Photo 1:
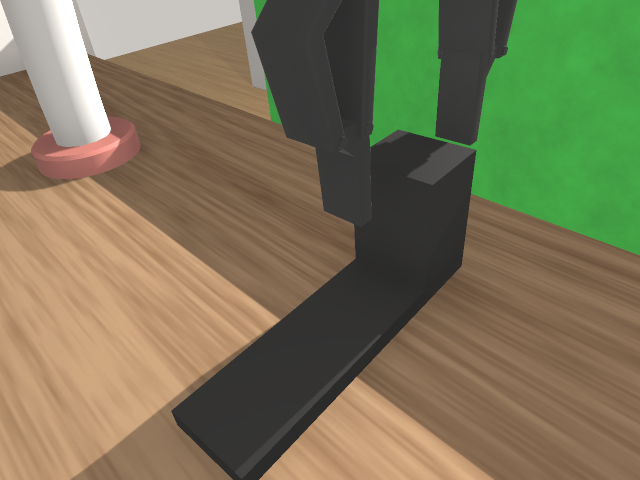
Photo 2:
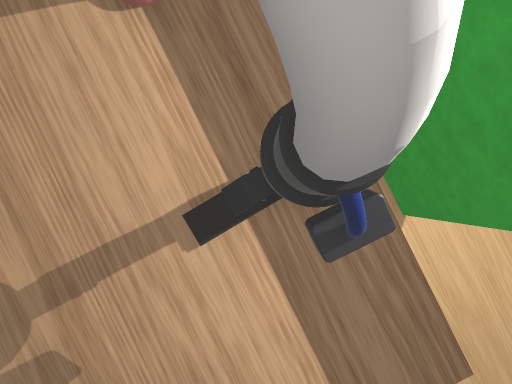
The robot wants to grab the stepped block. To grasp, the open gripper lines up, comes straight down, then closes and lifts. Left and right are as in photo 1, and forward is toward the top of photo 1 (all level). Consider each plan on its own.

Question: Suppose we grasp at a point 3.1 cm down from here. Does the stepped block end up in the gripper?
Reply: Yes.

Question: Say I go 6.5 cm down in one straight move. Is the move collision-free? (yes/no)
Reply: no

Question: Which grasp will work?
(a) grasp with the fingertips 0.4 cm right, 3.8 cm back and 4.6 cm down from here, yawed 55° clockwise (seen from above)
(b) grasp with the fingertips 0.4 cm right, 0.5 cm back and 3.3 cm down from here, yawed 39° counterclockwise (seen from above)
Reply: (b)

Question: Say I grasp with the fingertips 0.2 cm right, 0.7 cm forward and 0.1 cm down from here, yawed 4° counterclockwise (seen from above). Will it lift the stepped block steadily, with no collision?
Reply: Yes.

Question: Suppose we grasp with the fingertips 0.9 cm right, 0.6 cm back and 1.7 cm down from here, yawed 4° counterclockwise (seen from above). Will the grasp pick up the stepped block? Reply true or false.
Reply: true

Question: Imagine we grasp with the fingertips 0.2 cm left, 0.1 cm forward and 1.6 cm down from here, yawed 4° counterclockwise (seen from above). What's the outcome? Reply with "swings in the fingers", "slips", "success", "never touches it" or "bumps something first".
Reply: success
